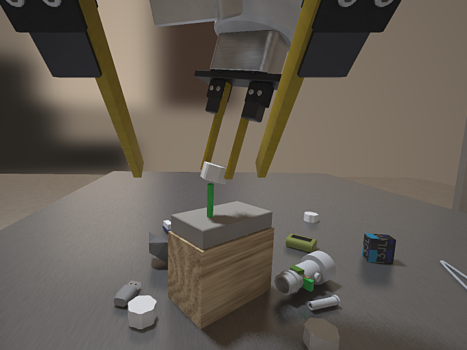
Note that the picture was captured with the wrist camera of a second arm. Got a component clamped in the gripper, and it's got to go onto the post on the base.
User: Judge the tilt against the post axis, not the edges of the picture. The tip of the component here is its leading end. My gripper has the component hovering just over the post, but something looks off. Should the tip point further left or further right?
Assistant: Further right.

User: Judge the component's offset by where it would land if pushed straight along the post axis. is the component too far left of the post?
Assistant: no

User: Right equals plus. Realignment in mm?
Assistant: -2.2 mm

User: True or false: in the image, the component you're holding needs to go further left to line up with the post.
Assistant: True
